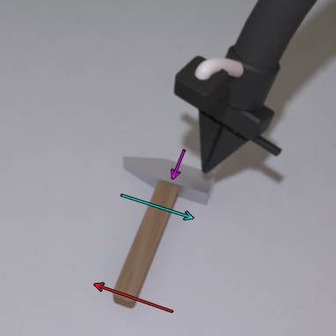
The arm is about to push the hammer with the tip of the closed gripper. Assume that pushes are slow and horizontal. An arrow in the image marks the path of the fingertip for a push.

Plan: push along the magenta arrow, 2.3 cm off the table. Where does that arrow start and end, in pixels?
From [184, 150] to [173, 177]

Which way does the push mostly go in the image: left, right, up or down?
down

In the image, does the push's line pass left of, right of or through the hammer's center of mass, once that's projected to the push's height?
Through it

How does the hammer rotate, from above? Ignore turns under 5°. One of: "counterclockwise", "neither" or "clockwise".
neither
